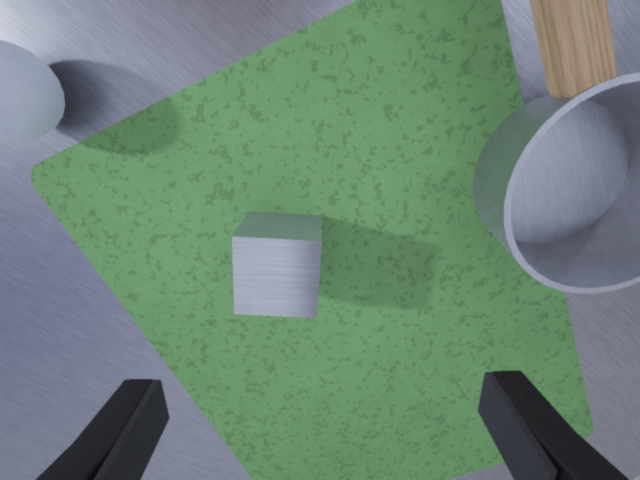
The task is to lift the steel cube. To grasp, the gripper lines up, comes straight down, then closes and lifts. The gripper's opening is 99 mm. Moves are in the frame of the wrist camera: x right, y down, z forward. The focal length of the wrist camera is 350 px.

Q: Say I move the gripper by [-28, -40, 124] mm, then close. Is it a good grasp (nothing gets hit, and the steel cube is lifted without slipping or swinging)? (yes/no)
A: yes

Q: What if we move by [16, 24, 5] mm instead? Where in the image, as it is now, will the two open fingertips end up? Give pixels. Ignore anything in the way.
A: [220, 464] and [520, 457]

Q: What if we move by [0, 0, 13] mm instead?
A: [182, 381] and [463, 375]
